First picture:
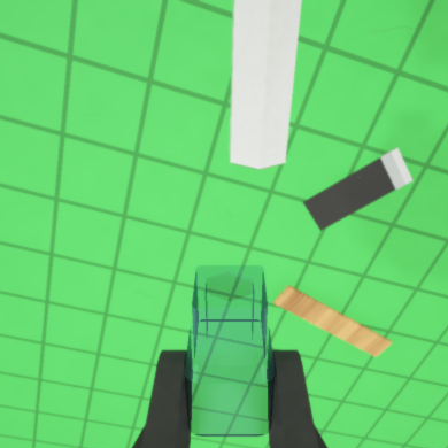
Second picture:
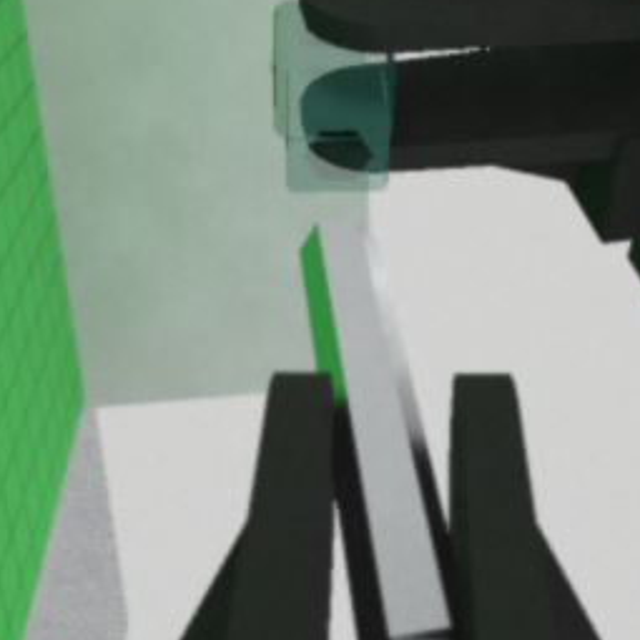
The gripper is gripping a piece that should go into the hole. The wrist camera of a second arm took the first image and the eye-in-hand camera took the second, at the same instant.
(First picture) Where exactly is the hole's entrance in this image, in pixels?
[229, 285]
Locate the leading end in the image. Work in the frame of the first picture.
[256, 159]
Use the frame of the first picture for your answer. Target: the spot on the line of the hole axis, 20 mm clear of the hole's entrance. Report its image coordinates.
[229, 136]
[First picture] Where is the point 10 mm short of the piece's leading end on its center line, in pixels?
[261, 68]
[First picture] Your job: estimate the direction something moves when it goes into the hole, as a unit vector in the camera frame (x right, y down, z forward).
[0.00, 0.85, 0.53]
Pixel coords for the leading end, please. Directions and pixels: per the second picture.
[338, 242]
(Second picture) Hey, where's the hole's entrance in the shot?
[338, 155]
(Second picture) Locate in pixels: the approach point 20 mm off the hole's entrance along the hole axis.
[346, 290]
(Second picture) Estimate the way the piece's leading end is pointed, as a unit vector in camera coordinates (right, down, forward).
[-0.17, -0.62, 0.77]
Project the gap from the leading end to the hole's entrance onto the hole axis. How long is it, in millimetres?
17.1 mm
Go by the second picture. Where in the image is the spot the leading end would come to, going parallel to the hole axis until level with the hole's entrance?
[331, 131]
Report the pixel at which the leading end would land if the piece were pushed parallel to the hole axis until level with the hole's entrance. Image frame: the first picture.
[252, 282]
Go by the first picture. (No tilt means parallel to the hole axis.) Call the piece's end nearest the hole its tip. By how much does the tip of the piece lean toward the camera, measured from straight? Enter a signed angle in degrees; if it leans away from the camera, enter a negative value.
-5.0°
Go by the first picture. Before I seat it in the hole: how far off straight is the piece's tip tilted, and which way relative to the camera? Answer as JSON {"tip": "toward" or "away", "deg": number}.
{"tip": "away", "deg": 5.0}
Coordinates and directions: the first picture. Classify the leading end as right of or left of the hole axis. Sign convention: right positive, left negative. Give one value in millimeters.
3.1
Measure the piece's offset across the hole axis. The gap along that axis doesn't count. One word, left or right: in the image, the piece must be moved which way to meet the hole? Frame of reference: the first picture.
left
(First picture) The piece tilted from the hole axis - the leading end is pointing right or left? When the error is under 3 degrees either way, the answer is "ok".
ok
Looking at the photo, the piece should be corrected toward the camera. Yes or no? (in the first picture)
Yes
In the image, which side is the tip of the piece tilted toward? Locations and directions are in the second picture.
Left
